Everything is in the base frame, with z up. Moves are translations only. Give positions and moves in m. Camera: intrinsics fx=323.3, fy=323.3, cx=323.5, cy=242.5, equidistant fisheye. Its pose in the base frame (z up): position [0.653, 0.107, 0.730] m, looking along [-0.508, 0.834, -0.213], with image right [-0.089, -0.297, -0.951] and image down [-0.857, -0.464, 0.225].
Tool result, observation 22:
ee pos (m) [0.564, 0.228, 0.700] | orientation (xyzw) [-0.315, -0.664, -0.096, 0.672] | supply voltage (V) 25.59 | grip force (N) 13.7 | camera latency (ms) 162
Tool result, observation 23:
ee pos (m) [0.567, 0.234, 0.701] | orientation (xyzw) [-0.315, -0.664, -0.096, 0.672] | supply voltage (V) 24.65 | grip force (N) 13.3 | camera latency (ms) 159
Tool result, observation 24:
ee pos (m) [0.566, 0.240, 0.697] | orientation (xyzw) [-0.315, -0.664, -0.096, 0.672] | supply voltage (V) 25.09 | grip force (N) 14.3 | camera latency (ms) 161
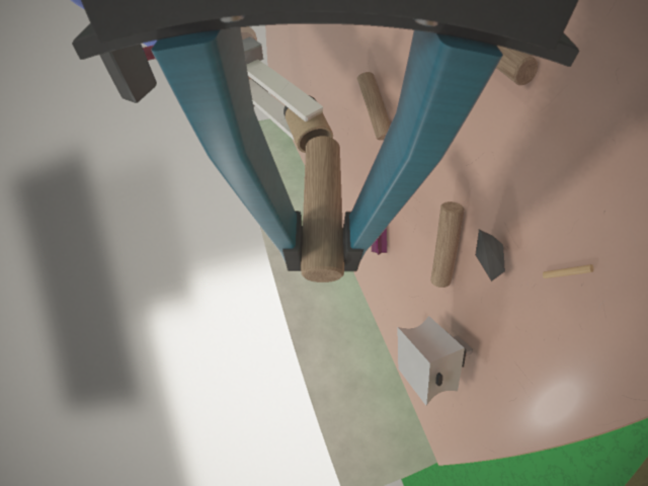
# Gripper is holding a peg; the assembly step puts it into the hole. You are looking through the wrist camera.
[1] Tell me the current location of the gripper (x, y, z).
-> [0.566, 0.240, 0.697]

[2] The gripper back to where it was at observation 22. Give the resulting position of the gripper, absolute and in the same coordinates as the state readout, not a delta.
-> [0.564, 0.228, 0.700]

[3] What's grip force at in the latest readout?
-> 14.3 N

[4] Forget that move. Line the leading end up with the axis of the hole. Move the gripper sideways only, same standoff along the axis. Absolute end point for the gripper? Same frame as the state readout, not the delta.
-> [0.561, 0.243, 0.697]
